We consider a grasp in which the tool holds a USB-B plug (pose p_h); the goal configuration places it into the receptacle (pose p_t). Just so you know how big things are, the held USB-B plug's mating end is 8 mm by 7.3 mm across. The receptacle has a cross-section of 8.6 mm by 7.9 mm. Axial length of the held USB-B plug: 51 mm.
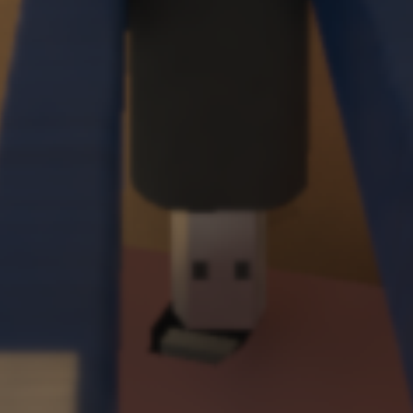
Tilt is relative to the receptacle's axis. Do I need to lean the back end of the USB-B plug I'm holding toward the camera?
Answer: No.

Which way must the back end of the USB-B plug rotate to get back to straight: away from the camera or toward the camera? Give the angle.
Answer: Away from the camera, 2.9°

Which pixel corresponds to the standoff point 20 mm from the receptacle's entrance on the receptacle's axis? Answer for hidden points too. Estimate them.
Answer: [184, 114]

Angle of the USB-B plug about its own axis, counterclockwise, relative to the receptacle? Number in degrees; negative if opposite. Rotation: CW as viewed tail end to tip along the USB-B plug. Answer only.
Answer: 23.3

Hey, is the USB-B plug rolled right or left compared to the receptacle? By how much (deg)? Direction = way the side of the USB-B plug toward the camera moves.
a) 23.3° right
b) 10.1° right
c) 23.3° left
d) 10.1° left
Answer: a

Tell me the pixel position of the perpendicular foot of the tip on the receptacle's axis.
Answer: [197, 307]

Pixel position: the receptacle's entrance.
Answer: [199, 332]

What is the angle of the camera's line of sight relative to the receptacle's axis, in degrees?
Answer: 58.2

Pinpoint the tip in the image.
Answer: [219, 305]

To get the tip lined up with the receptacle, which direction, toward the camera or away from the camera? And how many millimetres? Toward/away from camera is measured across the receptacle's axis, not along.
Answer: 0.1 mm toward

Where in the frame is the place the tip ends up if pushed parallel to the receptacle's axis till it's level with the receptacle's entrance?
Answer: [220, 331]

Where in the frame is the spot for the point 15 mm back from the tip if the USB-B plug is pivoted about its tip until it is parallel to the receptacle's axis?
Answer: [208, 141]
